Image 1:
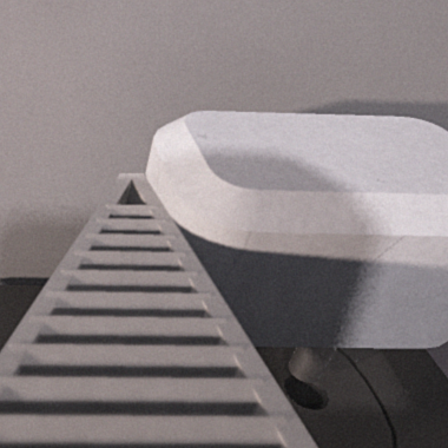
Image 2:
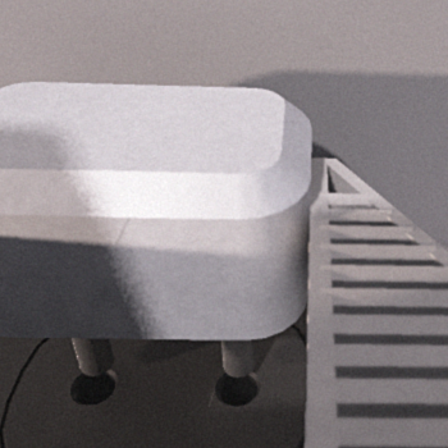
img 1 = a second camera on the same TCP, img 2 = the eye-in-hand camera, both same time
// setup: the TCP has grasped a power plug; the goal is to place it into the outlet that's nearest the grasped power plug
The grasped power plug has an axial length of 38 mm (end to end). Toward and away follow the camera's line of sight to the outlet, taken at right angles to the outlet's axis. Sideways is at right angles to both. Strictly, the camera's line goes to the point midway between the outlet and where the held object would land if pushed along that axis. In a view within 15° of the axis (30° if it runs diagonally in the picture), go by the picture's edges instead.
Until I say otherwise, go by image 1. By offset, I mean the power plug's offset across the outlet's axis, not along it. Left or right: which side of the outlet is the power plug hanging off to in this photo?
left

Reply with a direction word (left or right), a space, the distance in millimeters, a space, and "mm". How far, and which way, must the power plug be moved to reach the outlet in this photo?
right 1 mm

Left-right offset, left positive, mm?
1 mm

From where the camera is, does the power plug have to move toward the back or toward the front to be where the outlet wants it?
front

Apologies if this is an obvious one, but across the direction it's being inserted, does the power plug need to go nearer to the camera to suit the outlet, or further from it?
nearer

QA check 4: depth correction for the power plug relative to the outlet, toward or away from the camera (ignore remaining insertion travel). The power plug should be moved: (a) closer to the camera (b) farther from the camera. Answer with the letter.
a
